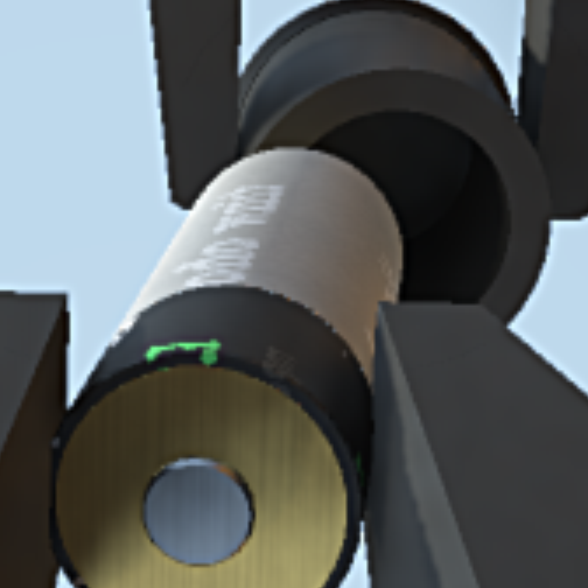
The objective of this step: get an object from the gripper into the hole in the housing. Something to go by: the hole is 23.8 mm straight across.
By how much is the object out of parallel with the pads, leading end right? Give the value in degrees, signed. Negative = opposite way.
+6
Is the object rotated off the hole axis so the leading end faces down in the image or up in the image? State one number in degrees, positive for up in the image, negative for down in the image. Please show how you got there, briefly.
Leading end at (292, 257)
50 mm back along its center line: (234, 414)
If it were straight, that would be at (307, 430)
The difference has a component of 13.8 px up in the image
At about 12.94 px/mm, that's 13.8 / 12.94 = 1.1 mm
Its back end leans asin(1.1 / 50) = 1° that way, so its leading end points down in the image
Final answer: -1
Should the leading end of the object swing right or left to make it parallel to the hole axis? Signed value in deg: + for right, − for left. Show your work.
Leading end at (292, 257)
50 mm back along its center line: (234, 414)
If it were straight, that would be at (307, 430)
The difference has a component of 73.5 px left
At about 13.68 px/mm, that's 73.5 / 13.68 = 5.4 mm
Its back end leans asin(5.4 / 50) = 6° that way, so its leading end points right
Final answer: -6
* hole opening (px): (392, 228)
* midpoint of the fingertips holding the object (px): (219, 409)
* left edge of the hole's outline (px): (275, 227)
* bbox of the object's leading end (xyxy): [184, 148, 402, 363]
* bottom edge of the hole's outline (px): (387, 341)
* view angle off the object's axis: 14°
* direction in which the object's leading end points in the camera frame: [0.15, -0.36, 0.92]
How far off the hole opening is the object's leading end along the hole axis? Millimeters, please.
Hard to tell when looking along the axis: about 10 to 32 mm. A look from the side would help.
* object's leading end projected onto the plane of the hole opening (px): (289, 224)
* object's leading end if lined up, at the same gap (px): (401, 261)
